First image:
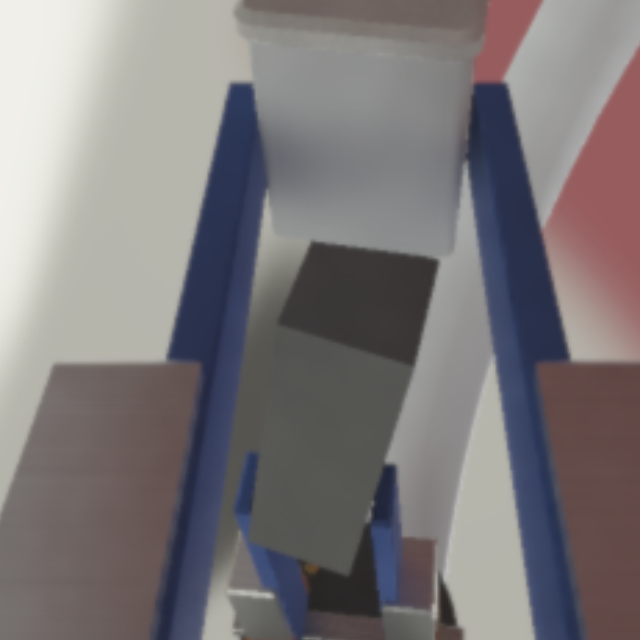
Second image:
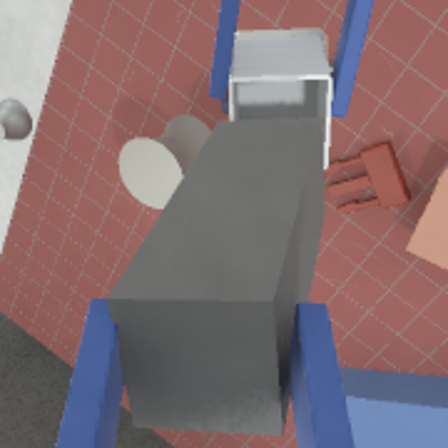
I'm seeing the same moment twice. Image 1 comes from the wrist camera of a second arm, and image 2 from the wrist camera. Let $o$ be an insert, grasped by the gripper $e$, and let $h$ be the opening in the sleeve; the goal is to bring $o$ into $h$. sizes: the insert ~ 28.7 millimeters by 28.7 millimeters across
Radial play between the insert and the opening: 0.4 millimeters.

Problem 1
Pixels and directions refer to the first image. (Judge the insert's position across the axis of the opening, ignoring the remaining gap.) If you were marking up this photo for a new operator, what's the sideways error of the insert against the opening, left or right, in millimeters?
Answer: Left, 2.7 mm
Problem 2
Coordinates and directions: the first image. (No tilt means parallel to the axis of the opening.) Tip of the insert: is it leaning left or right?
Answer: Right.
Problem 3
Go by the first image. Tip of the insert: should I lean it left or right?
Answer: Left.
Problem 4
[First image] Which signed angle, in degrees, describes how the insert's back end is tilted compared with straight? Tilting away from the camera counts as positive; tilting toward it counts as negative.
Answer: -2.0°
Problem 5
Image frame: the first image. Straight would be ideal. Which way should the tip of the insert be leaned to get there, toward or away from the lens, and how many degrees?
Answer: Toward the lens, 2.0°
